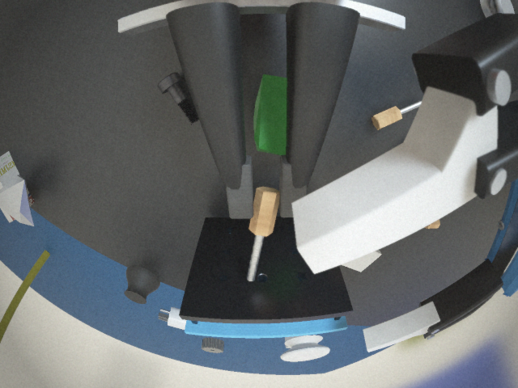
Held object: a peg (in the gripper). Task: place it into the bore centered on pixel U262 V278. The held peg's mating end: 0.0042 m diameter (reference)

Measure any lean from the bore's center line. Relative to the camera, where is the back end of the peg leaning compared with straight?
Away from the camera

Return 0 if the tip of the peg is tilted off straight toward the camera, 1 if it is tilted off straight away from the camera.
0

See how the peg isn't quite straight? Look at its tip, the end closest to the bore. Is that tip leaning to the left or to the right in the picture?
Left

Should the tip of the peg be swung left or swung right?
It should be swung right.

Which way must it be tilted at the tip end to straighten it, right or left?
right

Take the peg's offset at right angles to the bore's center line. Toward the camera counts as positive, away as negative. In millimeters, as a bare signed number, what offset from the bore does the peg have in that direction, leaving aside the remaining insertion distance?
6.0

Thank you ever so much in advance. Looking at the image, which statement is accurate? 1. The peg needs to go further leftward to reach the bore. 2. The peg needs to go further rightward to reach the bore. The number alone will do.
2

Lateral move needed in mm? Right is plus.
6.6 mm
